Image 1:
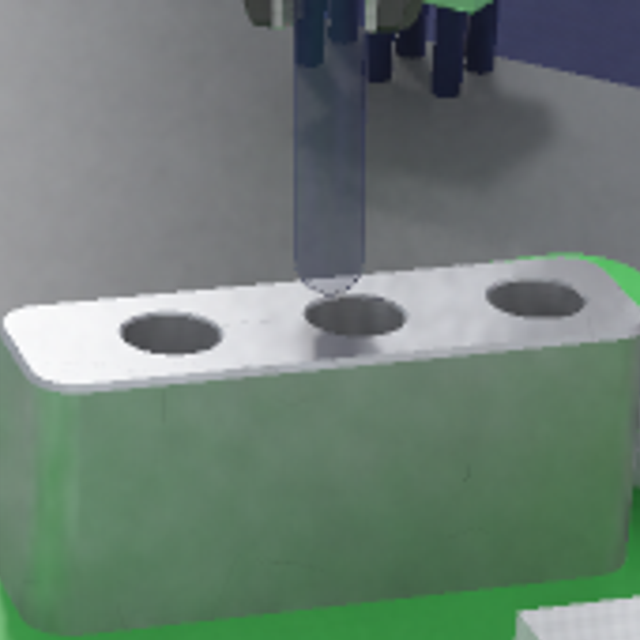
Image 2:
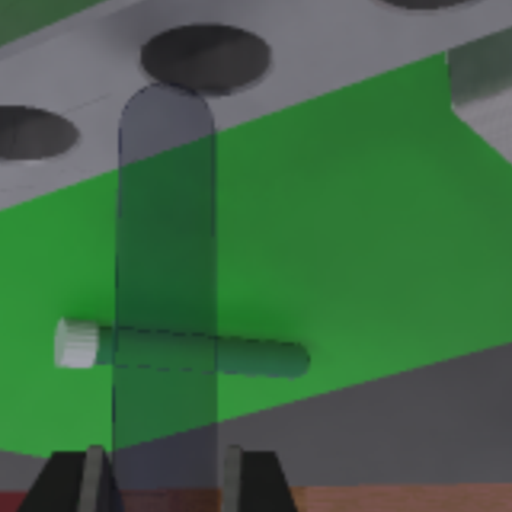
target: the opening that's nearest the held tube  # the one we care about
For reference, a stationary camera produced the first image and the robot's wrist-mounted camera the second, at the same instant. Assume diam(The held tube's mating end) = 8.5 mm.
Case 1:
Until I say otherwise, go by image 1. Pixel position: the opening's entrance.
(356, 314)
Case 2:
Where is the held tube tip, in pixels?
(329, 290)
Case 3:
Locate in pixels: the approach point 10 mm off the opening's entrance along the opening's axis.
(360, 237)
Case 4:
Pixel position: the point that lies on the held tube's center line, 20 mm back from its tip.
(329, 138)
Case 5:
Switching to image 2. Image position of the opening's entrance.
(206, 62)
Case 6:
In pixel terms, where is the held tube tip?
(168, 87)
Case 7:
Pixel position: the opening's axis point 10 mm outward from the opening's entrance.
(209, 160)
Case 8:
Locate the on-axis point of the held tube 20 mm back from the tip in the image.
(165, 301)
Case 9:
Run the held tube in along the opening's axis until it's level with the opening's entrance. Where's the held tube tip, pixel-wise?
(167, 62)
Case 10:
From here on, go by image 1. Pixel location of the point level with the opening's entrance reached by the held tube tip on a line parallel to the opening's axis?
(328, 310)
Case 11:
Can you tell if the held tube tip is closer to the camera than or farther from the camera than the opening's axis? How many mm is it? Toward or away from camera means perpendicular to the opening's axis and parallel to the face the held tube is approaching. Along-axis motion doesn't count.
1 mm farther
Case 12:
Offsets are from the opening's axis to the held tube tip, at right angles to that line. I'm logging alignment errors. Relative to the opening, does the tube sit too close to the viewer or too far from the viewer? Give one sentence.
It sits too far from the viewer.
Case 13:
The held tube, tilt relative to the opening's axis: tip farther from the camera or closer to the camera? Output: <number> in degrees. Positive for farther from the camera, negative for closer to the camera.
4
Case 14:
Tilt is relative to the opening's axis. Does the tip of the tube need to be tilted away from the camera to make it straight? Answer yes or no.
no
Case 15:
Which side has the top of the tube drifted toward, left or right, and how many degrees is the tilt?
Left, 3°
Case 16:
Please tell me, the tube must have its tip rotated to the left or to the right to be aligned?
To the left.
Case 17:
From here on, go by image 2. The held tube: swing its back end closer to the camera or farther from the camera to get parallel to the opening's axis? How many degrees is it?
5° closer
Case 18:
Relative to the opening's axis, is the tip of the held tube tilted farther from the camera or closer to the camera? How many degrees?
5° closer
